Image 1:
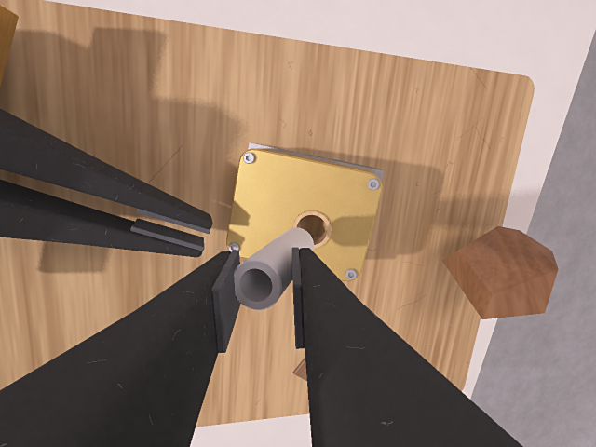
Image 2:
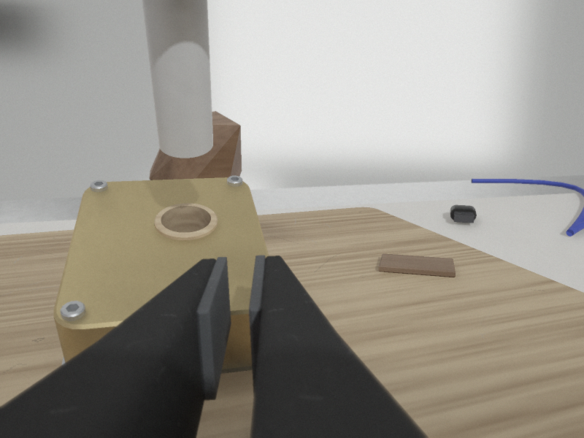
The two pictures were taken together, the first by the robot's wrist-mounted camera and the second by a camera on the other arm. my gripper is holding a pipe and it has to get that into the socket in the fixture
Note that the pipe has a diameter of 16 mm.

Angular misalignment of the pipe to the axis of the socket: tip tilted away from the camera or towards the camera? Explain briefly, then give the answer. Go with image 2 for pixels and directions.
If it were straight, the pipe would be seen about 65° from end-on
It's seen about 59° from end-on
Its tail end leans 65 - 59 = 6° towards the camera, so its tip points away from the camera
=> away

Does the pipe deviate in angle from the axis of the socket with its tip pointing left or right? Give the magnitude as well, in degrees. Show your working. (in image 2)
Tip at (186, 143)
30 mm back along its center line: (178, 44)
If it were straight, that would be at (182, 41)
The difference has a component of 3.7 px left
At about 3.85 px/mm, that's 3.7 / 3.85 = 1.0 mm
Its tail end leans asin(1.0 / 30) = 2° that way, so its tip points right
=> 2 degrees right

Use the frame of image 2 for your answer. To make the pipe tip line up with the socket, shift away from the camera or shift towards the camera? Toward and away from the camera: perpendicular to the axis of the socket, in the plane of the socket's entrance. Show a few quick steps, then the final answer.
Image 2: tip at (186, 143), socket at (186, 218)
Image 1: tip at (296, 244), socket at (311, 230)
Let g be the gap along the axis, d the offset away from image 2's camera, and s the offset to the right in image 2
s ≈ 1.1 mm
In image 2 it looks 22.5 mm out along the axis: 0.84 g + 0.55 d = 22.5
In image 1 it looks -4.4 mm across the axis (right is positive): 1.0 d + 0.1 s = -4.4
Solving: g = 29.7 mm, d = -4.5 mm
=> away

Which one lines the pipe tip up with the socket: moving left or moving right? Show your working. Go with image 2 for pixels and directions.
Tip at (186, 143), socket at (186, 218)
Gap along the axis ≈ 29.8 mm
Pushed straight in, it lands at (190, 226)
Its miss has a component of 3.5 px right
Scale that way ≈ 3.04 px/mm
Offset = 3.5 / 3.04 = 1.2 mm
=> left
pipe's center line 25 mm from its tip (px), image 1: (283, 257)
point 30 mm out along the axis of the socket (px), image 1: (306, 244)
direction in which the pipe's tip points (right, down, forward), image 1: [0.19, -0.15, 0.97]
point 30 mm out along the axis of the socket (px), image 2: (182, 136)
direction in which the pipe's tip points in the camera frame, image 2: [-0.06, 0.78, 0.63]
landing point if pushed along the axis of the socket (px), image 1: (302, 230)

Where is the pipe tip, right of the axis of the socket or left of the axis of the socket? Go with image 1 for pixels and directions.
left

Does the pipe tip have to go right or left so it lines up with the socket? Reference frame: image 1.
right
